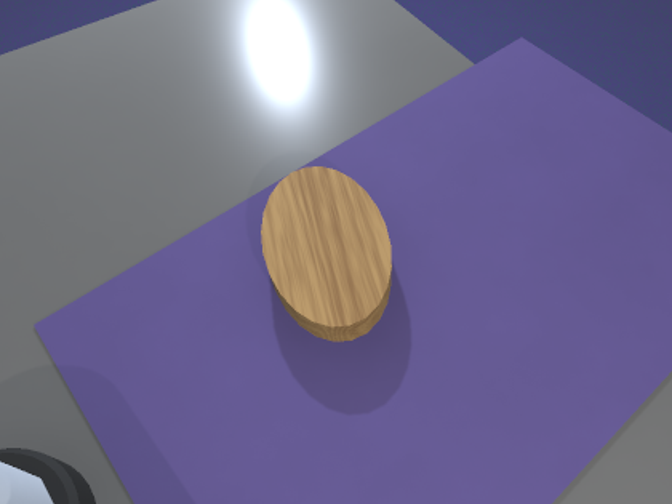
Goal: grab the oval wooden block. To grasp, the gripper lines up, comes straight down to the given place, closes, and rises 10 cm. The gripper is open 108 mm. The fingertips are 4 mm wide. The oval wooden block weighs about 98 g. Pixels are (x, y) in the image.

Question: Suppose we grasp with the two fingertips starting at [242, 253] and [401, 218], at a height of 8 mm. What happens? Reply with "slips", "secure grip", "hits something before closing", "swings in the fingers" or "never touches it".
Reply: secure grip
